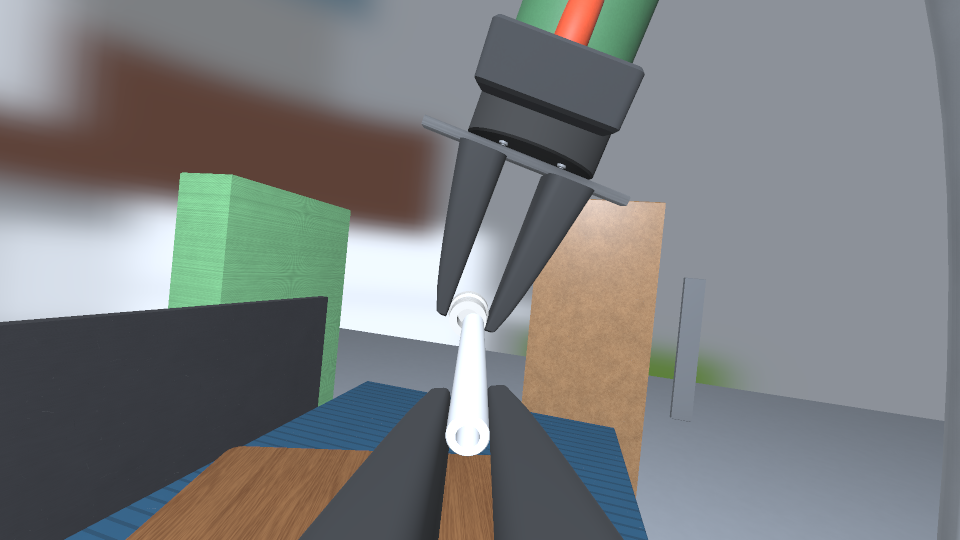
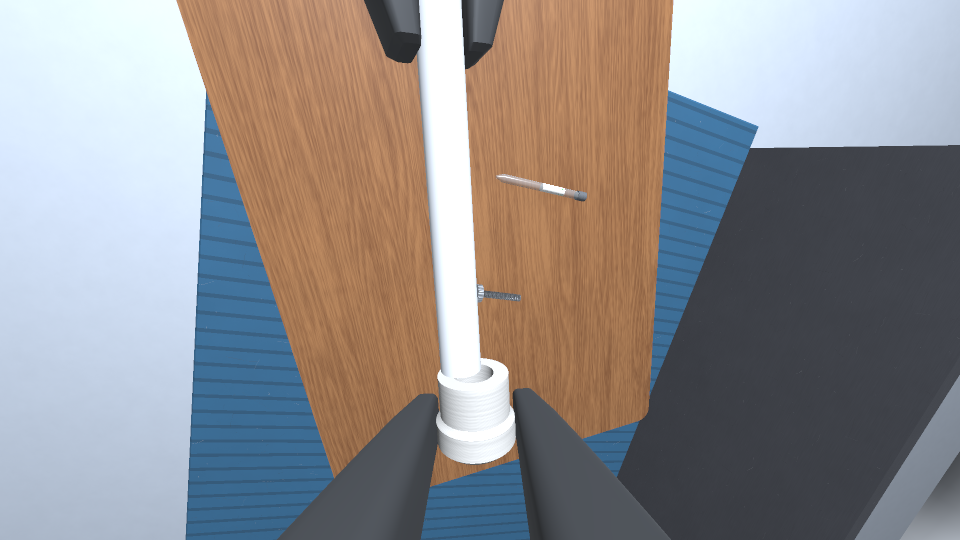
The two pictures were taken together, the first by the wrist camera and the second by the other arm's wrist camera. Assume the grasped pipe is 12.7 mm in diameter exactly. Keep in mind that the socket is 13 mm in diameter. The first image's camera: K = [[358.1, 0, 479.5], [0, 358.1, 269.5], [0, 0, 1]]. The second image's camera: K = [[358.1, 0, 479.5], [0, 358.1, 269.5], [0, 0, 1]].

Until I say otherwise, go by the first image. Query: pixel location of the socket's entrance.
[467, 319]
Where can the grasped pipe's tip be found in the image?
[473, 323]
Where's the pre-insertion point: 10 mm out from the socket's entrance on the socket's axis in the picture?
[467, 324]
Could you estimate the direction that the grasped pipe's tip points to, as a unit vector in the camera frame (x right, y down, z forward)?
[0.00, -0.14, 0.99]
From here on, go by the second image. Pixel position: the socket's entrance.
[472, 372]
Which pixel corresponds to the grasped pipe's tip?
[460, 368]
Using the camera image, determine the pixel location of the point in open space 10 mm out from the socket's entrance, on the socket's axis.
[471, 342]
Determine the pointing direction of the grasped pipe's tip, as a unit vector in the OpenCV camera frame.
[0.05, 0.98, 0.19]
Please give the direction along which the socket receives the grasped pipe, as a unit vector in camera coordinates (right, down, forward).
[0.05, 0.98, 0.18]
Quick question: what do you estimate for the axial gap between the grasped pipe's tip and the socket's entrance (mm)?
1.2
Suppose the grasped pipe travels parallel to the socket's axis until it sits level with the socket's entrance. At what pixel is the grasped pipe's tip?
[461, 372]
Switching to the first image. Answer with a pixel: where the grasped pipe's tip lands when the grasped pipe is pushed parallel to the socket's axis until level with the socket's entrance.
[473, 323]
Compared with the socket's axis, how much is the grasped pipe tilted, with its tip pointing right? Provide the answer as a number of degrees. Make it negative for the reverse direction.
0
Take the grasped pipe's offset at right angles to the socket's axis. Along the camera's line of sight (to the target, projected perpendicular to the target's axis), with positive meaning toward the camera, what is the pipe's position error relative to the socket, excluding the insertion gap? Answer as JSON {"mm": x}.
{"mm": -2.0}
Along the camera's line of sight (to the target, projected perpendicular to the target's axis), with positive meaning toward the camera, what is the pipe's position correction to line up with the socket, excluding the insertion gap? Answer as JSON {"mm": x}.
{"mm": 2.0}
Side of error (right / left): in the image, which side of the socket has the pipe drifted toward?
Right
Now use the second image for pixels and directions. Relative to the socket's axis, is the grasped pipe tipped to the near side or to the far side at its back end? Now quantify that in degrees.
1° to the near side
